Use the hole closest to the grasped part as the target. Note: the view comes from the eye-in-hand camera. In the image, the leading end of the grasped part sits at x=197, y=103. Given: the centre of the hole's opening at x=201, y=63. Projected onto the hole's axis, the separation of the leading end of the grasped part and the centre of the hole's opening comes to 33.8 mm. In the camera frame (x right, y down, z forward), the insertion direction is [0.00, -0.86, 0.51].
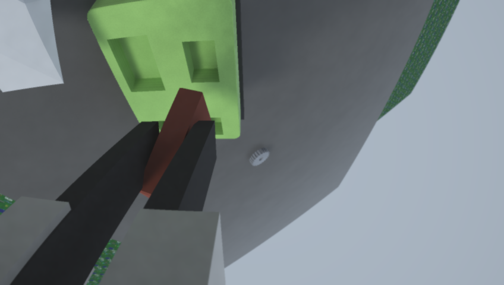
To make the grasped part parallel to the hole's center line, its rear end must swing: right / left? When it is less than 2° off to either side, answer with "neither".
right
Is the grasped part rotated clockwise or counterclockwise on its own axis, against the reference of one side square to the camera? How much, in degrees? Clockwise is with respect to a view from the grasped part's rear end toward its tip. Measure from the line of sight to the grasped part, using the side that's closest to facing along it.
counterclockwise, 22°
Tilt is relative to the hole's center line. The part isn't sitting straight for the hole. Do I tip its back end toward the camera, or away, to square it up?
Toward
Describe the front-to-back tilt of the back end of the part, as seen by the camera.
Leaning away from the camera
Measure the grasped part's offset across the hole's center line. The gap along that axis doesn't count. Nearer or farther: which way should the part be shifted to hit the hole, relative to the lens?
Farther
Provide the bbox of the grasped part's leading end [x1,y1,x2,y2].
[182, 87, 210, 117]
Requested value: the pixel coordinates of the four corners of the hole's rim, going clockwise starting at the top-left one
x=181, y=41, x=214, y=40, x=219, y=82, x=191, y=82
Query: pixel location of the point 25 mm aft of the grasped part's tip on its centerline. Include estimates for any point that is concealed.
x=180, y=145
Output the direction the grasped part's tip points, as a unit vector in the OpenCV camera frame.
[0.27, -0.89, 0.37]
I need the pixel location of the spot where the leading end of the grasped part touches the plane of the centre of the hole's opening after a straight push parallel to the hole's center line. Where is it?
x=203, y=60
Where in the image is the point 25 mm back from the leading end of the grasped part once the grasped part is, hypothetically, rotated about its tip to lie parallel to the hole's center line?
x=191, y=144
